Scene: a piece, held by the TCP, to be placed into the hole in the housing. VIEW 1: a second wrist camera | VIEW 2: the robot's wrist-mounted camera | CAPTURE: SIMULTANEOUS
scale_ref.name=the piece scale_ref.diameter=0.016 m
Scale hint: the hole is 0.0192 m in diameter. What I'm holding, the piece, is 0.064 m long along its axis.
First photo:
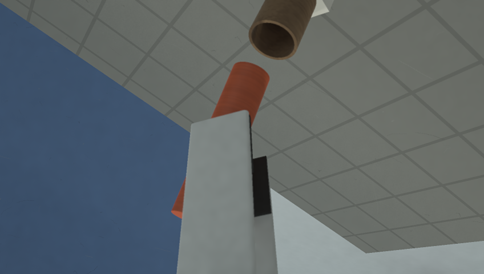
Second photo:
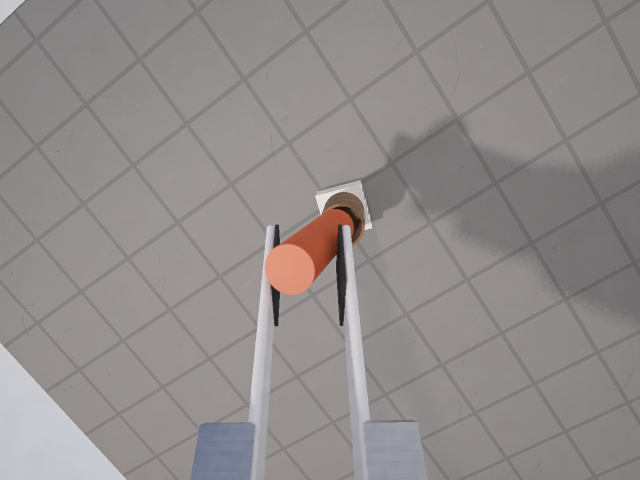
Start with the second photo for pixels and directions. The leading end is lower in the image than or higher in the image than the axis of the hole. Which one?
Higher

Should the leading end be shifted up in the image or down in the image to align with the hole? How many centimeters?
Down, 0.41 cm

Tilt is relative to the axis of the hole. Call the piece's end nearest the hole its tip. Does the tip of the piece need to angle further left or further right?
Further left

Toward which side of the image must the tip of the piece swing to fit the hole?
Left

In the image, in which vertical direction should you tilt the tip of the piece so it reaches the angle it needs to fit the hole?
Up

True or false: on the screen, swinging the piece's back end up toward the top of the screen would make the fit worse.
True
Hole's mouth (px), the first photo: (272, 40)
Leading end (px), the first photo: (251, 73)
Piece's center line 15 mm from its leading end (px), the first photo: (238, 104)
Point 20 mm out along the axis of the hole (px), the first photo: (256, 74)
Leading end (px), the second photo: (335, 227)
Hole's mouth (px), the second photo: (341, 226)
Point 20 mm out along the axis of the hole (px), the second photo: (340, 238)
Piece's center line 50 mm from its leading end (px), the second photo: (302, 257)
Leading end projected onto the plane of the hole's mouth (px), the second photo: (337, 217)
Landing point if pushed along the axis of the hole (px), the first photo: (265, 44)

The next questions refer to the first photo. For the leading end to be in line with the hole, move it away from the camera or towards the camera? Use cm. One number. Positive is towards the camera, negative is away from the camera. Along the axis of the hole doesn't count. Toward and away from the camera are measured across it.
0.42
